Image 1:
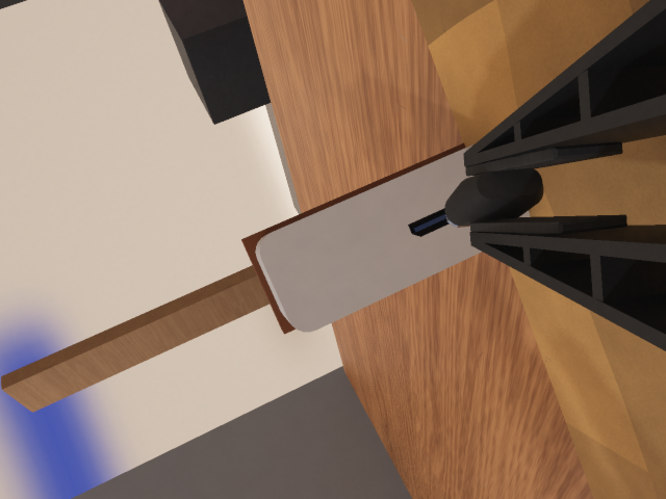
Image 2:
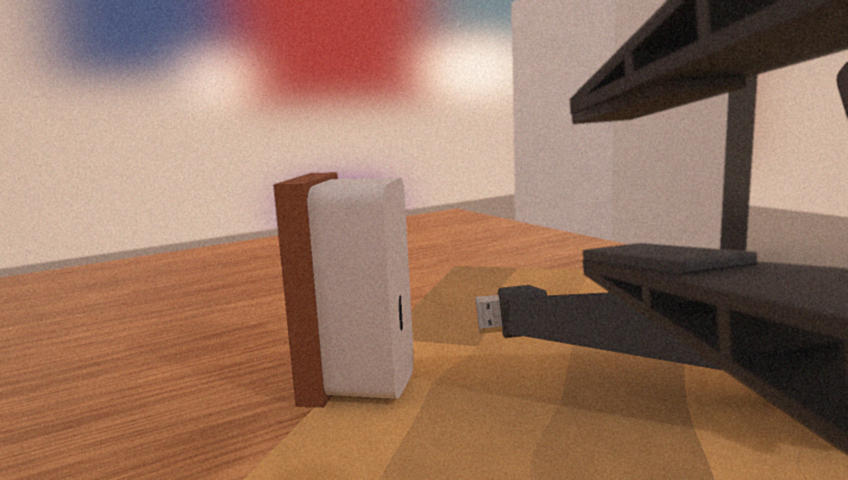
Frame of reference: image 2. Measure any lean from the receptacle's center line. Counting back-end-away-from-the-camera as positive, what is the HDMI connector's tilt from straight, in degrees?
12 degrees

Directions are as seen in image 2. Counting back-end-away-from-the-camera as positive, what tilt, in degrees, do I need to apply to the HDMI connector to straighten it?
-12 degrees

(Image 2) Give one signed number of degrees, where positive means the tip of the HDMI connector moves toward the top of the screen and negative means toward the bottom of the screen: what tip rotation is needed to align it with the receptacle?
7
